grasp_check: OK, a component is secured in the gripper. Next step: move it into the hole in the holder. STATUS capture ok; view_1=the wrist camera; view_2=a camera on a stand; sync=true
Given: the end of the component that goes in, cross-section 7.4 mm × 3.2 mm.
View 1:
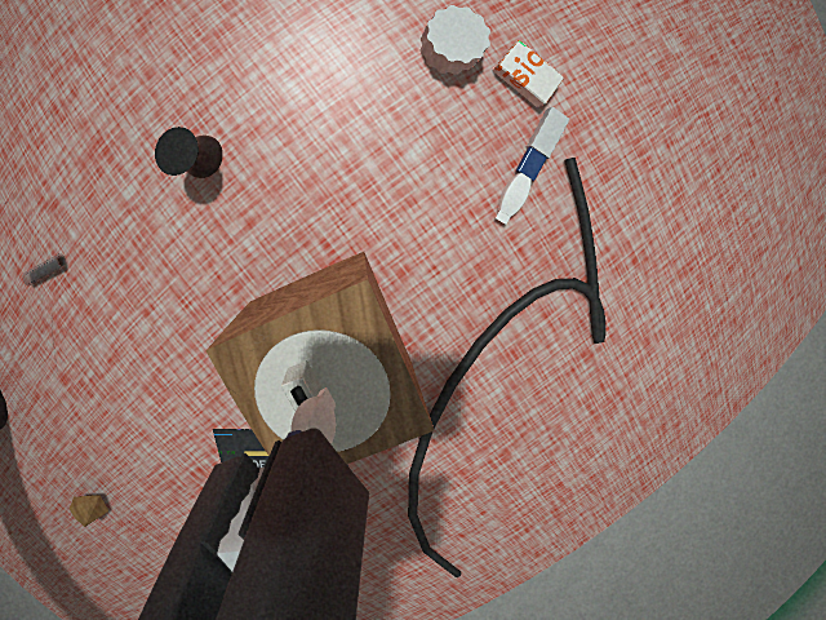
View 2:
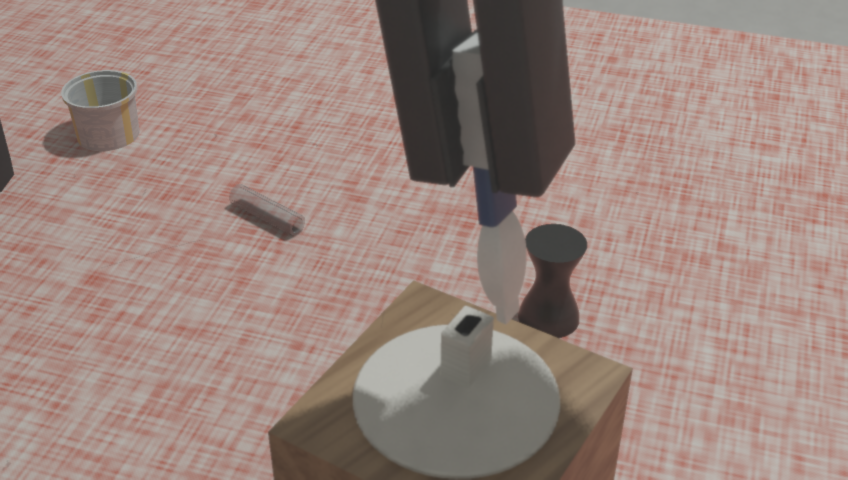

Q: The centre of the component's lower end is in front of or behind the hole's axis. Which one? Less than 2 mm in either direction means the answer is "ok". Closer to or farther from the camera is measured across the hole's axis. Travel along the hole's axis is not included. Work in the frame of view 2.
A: In front
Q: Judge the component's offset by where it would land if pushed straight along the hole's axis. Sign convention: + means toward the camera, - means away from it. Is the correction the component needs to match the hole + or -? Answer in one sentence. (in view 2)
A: The correction is -.
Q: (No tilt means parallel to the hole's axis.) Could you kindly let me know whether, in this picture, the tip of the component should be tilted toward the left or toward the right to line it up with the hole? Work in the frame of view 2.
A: The tip should be tilted toward the left.
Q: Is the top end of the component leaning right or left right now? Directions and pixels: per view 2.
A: Left
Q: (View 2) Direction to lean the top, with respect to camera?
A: Toward the camera.
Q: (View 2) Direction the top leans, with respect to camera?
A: Away from the camera.
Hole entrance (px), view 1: (299, 397)
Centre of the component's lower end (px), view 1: (327, 397)
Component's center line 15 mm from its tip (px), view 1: (316, 421)
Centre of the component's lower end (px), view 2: (507, 315)
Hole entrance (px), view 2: (467, 324)
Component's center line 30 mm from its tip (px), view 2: (497, 212)
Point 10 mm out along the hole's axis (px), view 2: (468, 295)
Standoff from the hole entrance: 8.7 mm
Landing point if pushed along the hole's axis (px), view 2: (505, 340)
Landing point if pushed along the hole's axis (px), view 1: (328, 385)
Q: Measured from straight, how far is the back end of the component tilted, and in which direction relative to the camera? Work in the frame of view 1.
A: 4°, away from the camera
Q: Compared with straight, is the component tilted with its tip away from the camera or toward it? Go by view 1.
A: It's tilted with its tip toward the camera.
